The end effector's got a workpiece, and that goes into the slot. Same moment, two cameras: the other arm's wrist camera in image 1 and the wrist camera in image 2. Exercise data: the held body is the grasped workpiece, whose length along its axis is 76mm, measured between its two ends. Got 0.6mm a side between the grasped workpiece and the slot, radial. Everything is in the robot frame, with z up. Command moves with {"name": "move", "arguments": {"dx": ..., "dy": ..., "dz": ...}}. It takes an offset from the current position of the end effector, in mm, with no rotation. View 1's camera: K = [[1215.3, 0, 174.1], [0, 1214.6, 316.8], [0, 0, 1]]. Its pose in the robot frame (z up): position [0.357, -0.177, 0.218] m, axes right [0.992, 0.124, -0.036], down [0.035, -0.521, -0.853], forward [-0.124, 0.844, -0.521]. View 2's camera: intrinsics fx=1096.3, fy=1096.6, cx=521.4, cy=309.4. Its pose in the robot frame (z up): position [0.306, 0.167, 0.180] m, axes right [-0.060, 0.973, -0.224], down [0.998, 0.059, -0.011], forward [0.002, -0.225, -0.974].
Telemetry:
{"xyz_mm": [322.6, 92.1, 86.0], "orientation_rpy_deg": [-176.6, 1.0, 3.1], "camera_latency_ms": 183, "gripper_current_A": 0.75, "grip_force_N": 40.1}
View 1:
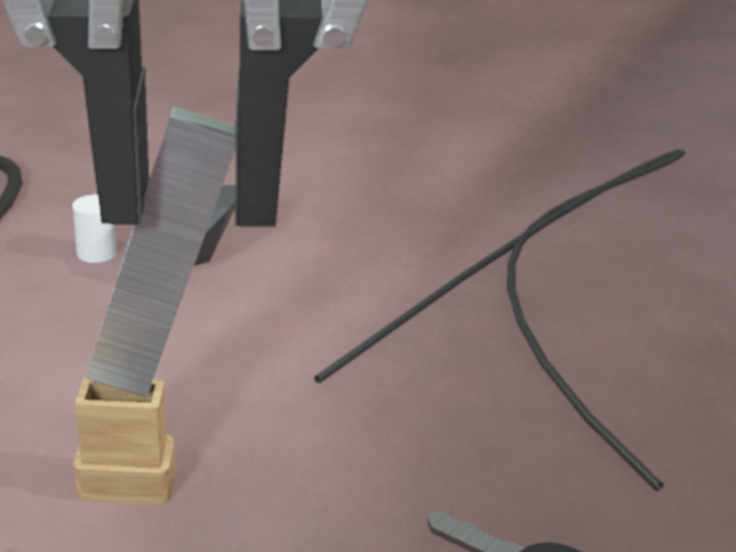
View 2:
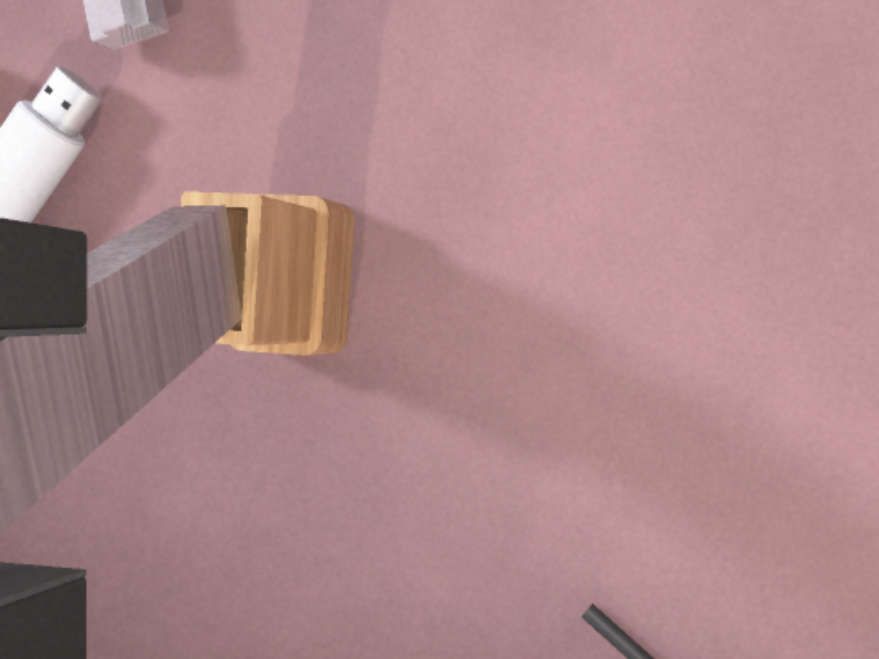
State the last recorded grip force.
40.1 N
